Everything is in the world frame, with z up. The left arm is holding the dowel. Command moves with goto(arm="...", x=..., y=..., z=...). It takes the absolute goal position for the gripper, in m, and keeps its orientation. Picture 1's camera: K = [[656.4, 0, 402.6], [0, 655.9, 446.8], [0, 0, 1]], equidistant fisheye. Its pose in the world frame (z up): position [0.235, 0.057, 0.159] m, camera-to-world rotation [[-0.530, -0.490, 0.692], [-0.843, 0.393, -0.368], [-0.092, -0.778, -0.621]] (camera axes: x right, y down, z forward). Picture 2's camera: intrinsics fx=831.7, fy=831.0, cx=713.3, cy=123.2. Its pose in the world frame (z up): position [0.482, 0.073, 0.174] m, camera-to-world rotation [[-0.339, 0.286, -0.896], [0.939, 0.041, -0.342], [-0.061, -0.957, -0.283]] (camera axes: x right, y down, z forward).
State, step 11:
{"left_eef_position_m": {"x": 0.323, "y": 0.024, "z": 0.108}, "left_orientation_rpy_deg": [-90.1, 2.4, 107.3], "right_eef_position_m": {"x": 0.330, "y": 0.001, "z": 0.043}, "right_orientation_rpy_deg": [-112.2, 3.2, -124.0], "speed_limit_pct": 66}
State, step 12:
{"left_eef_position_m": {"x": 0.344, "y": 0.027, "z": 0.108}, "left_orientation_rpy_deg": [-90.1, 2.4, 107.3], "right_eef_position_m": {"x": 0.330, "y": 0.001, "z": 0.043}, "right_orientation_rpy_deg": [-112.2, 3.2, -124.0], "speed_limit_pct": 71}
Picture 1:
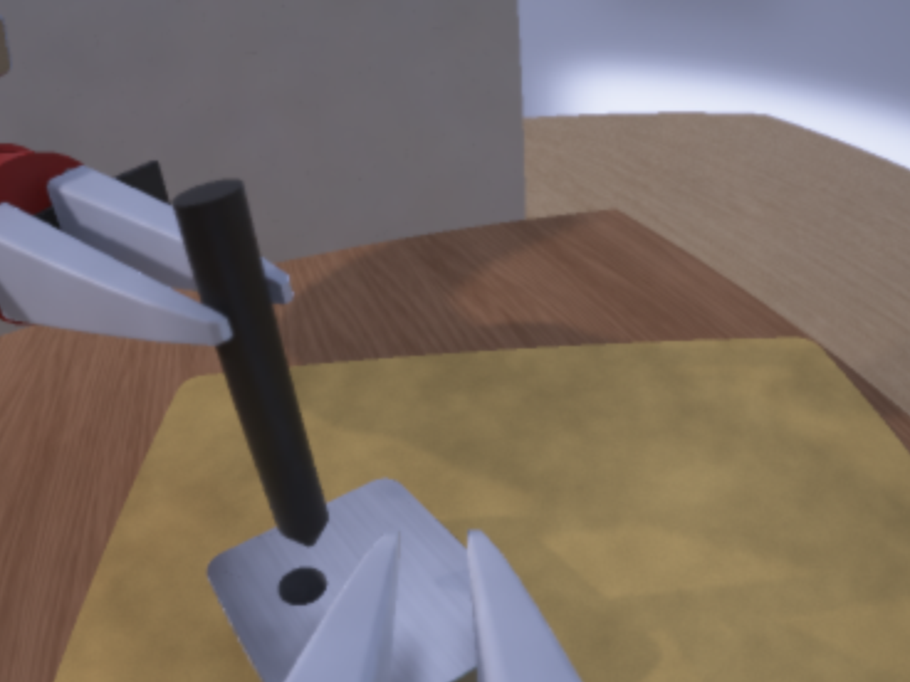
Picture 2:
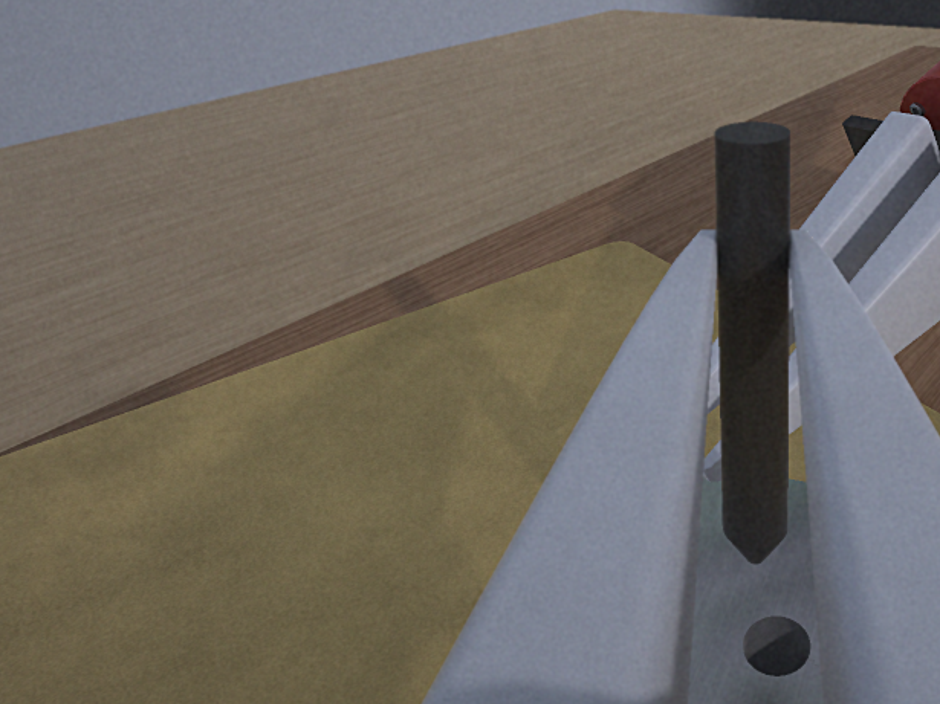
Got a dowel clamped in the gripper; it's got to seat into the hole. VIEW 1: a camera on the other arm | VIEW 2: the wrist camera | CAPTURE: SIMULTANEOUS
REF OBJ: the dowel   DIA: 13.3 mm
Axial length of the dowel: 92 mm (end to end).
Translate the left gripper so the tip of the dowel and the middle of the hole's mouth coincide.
goto(arm="left", x=0.347, y=0.032, z=0.090)

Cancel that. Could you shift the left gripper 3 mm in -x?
goto(arm="left", x=0.341, y=0.027, z=0.108)
